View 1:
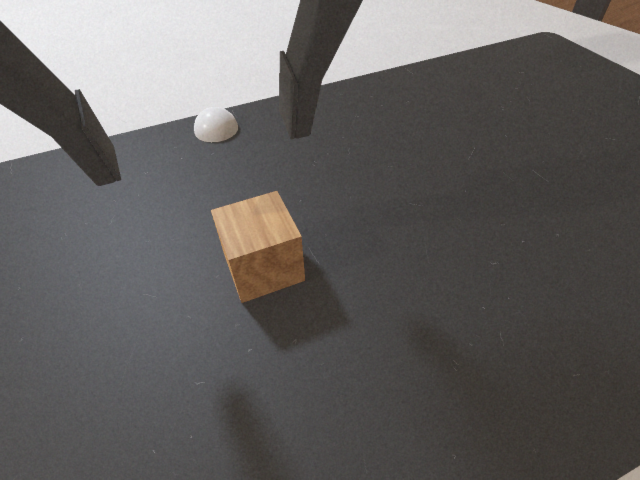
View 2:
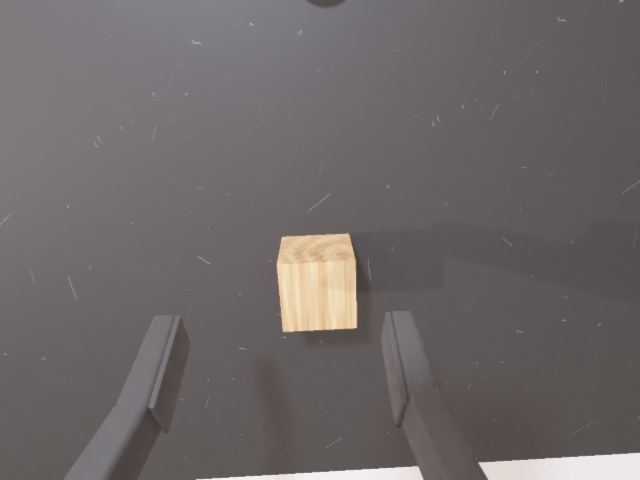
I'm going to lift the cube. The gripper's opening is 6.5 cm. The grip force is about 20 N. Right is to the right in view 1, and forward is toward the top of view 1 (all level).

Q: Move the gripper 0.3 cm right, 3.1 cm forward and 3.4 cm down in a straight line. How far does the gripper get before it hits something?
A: All the way
